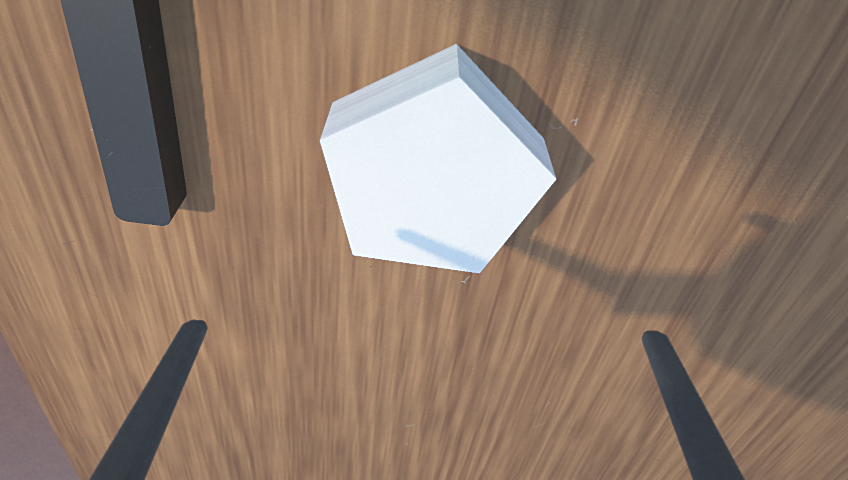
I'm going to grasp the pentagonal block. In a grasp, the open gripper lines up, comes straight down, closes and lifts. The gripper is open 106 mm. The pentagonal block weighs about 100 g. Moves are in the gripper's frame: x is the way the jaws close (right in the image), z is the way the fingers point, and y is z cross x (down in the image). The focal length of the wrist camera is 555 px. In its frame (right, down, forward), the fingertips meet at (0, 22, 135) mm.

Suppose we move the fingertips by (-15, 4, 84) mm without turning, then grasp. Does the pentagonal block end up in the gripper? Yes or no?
No

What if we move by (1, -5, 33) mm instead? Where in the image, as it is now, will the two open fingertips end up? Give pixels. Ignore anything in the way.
(243, 225) and (616, 234)

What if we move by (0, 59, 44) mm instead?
(281, 343) and (566, 350)
